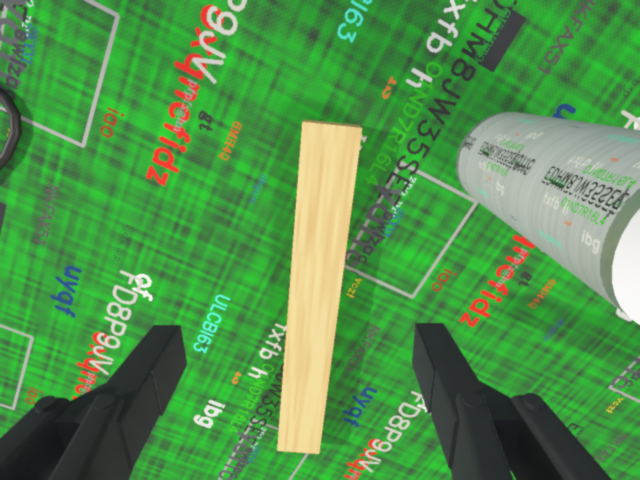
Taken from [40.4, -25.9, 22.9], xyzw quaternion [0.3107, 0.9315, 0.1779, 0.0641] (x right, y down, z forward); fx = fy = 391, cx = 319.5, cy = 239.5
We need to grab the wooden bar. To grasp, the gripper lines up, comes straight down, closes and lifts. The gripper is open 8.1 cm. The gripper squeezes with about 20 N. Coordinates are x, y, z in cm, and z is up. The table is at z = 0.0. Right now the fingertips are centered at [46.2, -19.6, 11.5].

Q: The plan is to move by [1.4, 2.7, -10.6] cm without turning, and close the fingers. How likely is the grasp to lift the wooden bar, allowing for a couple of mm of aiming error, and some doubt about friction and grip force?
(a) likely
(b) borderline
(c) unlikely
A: a
